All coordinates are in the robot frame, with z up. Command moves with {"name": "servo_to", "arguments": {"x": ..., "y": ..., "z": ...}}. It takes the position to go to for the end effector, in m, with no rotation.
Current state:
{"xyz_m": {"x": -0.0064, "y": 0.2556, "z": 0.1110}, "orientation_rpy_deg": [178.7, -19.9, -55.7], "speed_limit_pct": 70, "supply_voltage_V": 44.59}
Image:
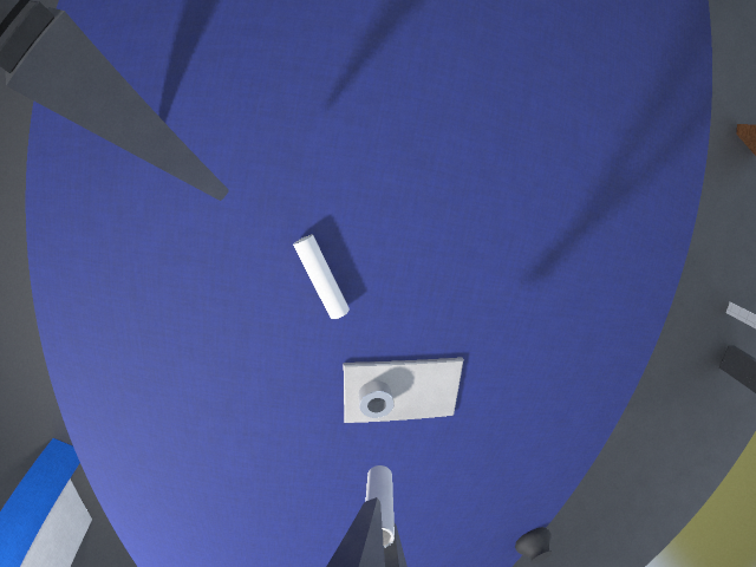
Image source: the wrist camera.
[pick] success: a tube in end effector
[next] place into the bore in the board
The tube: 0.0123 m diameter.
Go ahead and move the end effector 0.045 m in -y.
{"name": "servo_to", "arguments": {"x": -0.0064, "y": 0.2106, "z": 0.1110}}

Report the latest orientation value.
[178.7, -19.9, -55.7]
